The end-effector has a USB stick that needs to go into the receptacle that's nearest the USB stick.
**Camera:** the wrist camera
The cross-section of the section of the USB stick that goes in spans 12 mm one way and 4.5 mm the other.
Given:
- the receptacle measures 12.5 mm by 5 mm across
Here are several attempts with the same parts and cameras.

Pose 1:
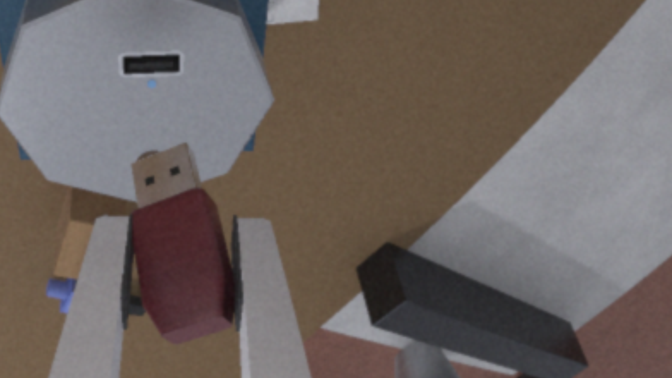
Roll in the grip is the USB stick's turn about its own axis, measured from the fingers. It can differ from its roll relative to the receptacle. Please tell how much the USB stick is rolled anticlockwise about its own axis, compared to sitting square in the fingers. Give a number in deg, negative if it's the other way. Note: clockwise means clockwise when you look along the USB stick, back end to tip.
23
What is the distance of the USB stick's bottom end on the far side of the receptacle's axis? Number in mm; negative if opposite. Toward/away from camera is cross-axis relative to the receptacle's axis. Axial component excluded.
5.2
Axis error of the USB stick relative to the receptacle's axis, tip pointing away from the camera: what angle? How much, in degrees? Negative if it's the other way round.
-11
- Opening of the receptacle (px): [151, 64]

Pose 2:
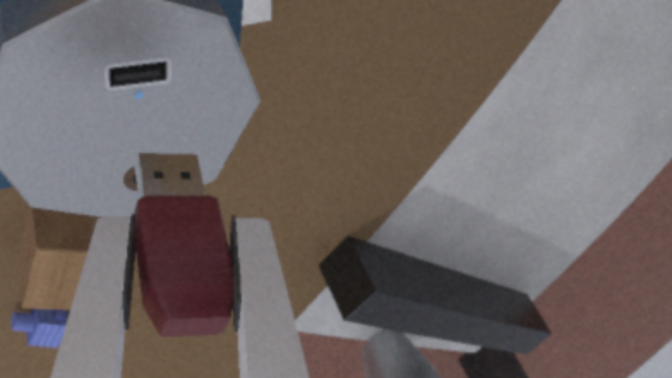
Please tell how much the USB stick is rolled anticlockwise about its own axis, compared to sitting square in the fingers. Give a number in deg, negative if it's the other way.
-12
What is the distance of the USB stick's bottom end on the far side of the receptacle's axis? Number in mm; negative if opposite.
8.5
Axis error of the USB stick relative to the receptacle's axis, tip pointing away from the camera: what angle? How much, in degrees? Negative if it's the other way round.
-7
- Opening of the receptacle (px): [138, 74]

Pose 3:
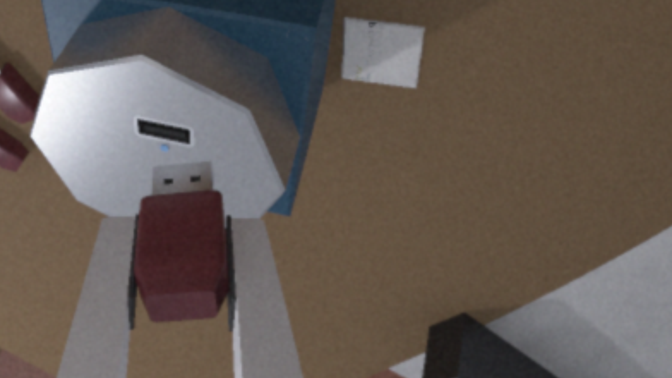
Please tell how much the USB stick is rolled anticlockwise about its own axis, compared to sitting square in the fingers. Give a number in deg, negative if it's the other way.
8
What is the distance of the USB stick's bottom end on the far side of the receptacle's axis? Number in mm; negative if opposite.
-7.2
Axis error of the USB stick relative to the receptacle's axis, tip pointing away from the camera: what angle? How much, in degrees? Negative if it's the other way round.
18
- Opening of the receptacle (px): [163, 131]

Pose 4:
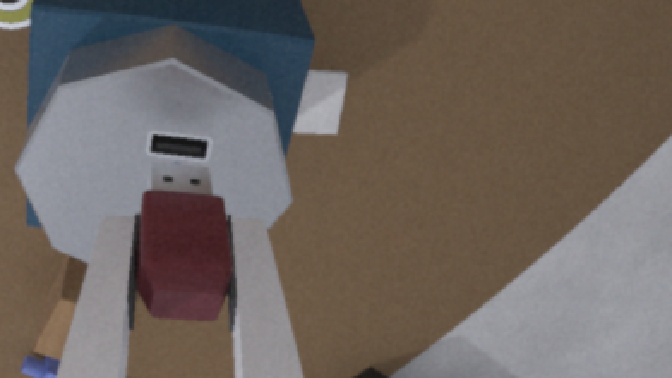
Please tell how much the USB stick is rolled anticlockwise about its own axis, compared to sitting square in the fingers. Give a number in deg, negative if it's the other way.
-8
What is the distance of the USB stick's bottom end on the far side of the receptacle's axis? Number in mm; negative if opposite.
-1.7
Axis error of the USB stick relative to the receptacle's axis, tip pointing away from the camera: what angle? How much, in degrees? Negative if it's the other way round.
0
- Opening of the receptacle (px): [179, 146]

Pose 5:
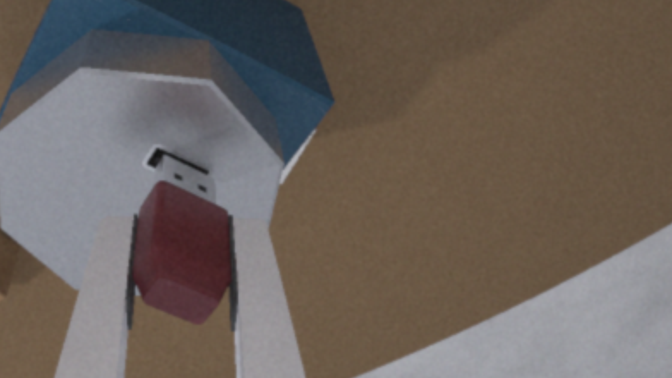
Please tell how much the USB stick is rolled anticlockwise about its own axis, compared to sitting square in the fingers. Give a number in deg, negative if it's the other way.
-29
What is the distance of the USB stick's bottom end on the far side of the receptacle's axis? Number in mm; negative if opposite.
0.4
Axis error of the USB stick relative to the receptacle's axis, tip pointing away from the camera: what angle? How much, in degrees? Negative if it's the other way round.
3
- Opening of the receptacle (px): [178, 167]

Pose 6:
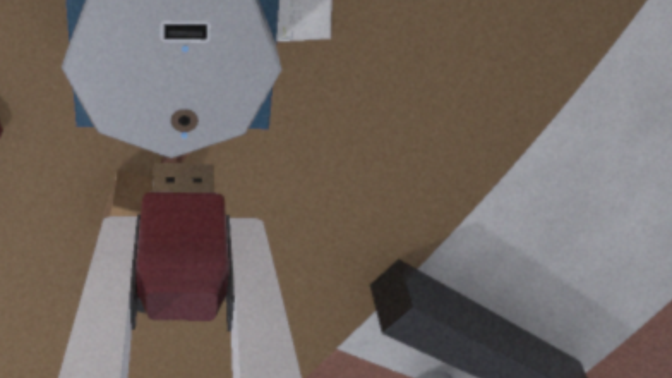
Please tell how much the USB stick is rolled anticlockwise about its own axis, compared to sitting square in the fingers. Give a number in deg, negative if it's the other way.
0
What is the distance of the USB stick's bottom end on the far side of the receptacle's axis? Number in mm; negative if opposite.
0.0
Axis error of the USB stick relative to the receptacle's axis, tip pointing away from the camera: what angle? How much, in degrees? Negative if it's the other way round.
0
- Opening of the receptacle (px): [185, 31]
